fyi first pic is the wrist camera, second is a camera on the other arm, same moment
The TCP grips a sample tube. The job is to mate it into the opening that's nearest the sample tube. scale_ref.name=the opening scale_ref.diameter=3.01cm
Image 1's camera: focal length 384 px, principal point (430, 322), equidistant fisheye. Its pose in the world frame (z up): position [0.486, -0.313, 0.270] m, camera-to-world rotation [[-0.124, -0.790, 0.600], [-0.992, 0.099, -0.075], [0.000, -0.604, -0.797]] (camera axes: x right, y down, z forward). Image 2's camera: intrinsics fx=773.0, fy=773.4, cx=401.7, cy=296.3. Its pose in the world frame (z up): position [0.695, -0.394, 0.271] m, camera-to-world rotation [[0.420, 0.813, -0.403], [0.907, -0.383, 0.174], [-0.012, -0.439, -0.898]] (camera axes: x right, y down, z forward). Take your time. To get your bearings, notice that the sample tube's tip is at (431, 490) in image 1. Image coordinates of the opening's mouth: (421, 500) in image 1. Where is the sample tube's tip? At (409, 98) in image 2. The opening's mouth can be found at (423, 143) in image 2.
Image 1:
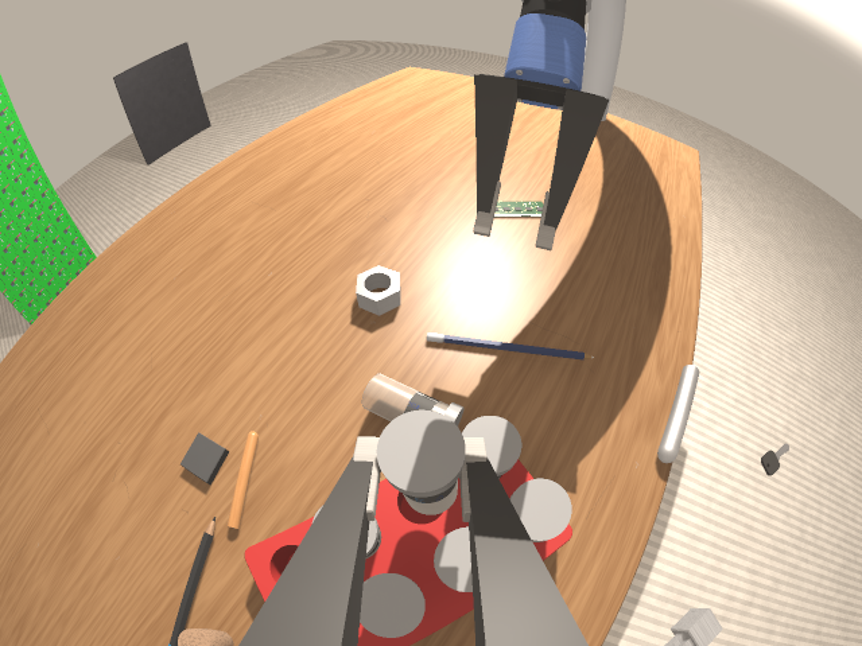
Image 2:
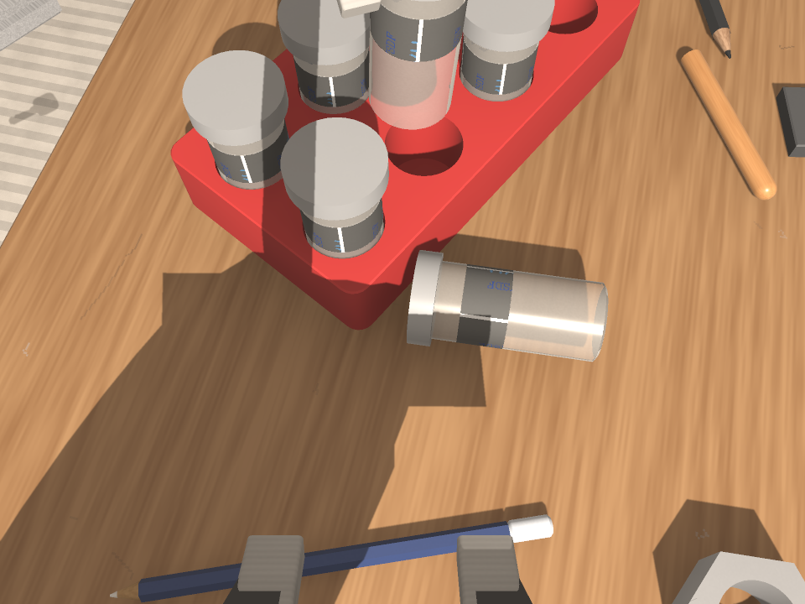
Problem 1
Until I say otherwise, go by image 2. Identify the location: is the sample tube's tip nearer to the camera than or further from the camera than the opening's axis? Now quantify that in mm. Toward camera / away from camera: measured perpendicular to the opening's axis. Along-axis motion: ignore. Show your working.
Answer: Leading end at (409, 98), opening at (423, 143)
Gap along the axis ≈ 28.7 mm
Pushed straight in, it lands at (410, 148)
Its miss has a component of 5.3 px nearer to the camera
Scale that way ≈ 2.13 px/mm
Offset = 5.3 / 2.13 = 2.5 mm
=> nearer, 2.5 mm

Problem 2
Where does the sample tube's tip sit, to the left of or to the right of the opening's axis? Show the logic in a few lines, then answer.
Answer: Leading end at (409, 98), opening at (423, 143)
Gap along the axis ≈ 28.7 mm
Pushed straight in, it lands at (410, 148)
Its miss has a component of 13.8 px to the left
Scale that way ≈ 2.63 px/mm
Offset = 13.8 / 2.63 = 5.2 mm
=> left

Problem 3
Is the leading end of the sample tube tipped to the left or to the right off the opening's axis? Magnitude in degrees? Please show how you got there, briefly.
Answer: Leading end at (409, 98)
30 mm back along its center line: (415, 34)
If it were straight, that would be at (409, 33)
The difference has a component of 6.0 px to the right
At about 3.2 px/mm, that's 6.0 / 3.2 = 1.9 mm
Its back end leans asin(1.9 / 30) = 4° that way, so its leading end points to the left
=> left, 4°

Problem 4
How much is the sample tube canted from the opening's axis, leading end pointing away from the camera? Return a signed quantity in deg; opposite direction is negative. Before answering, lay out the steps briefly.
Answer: Leading end at (409, 98)
30 mm back along its center line: (415, 34)
If it were straight, that would be at (409, 33)
The difference has a component of 0.1 px nearer to the camera
At about 2.4 px/mm, that's 0.1 / 2.4 = 0.0 mm
Its back end leans asin(0.0 / 30) = 0° that way
=> 0
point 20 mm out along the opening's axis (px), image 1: (420, 494)
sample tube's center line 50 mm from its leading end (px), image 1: (424, 463)
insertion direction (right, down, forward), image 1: [0.00, 0.60, 0.80]
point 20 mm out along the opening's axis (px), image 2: (424, 109)
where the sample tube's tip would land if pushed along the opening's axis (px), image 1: (431, 499)
